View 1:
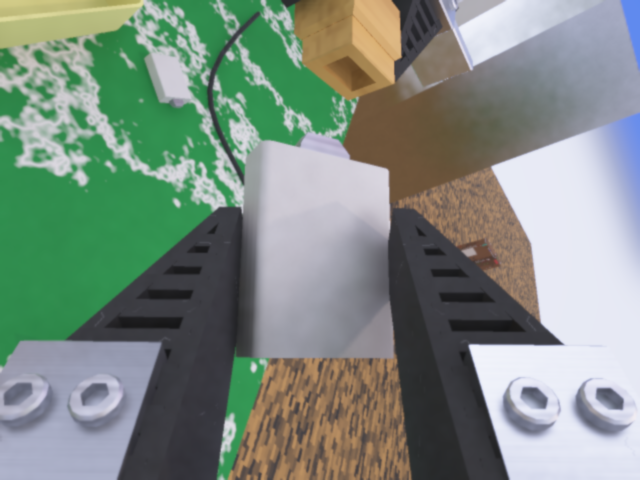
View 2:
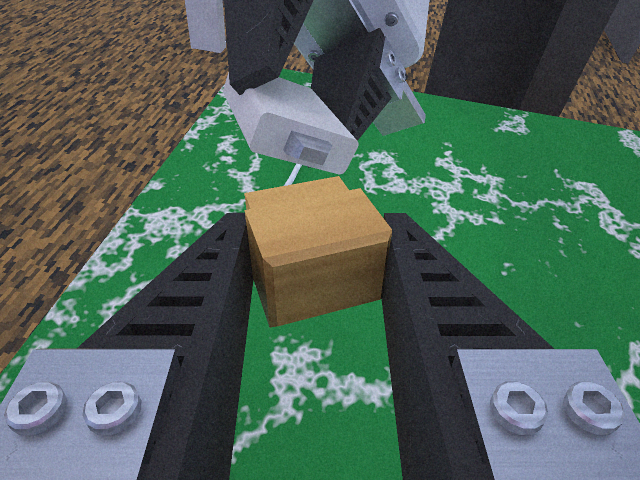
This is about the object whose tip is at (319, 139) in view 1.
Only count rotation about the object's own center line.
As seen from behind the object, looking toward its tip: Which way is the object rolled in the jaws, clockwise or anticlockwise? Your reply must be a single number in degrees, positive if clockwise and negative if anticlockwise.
28
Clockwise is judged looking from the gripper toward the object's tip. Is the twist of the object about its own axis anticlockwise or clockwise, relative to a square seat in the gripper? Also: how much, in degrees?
Clockwise, 28 degrees
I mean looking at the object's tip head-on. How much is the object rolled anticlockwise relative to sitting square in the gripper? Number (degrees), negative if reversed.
28
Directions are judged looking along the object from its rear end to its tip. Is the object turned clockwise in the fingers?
Yes
